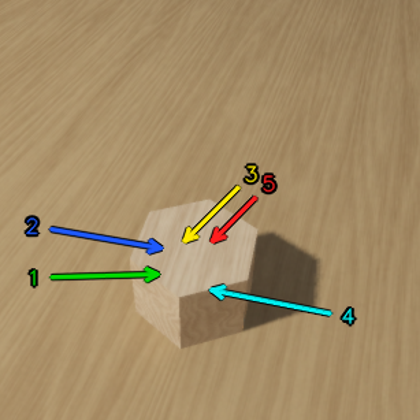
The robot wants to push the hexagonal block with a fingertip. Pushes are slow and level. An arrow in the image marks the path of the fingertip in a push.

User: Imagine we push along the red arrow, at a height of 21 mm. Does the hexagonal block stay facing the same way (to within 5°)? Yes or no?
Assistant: Yes
